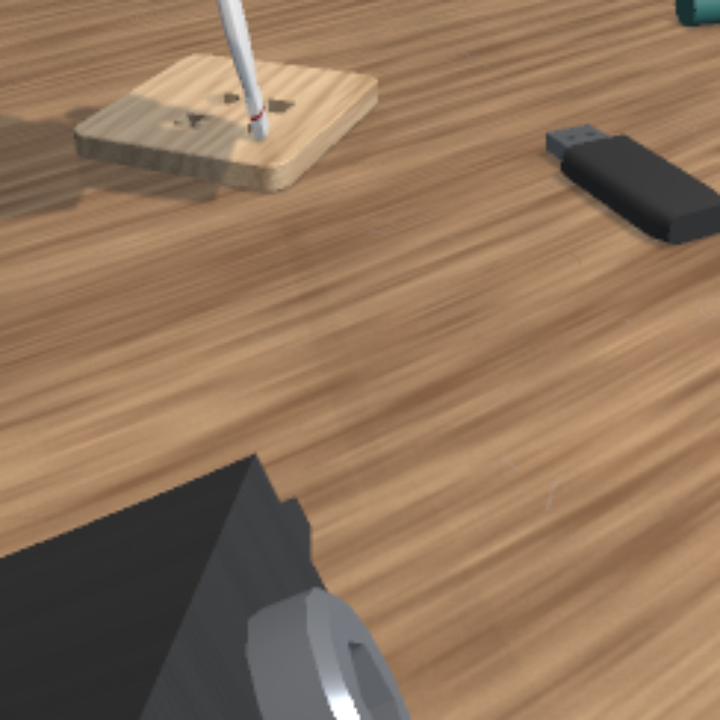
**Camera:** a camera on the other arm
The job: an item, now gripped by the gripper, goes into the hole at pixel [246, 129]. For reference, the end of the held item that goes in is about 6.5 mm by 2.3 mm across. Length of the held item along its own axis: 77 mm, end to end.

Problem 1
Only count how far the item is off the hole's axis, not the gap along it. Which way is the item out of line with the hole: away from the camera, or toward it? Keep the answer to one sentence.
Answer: It is out of line toward the camera.

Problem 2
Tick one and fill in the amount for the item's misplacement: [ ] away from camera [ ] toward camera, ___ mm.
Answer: Toward camera, 5 mm

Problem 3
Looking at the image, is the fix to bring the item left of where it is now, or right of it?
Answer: The fix is to bring it left.

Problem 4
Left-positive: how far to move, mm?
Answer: 4 mm

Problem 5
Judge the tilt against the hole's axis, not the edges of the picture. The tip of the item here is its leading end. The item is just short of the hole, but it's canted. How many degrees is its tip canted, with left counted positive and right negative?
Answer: -11°
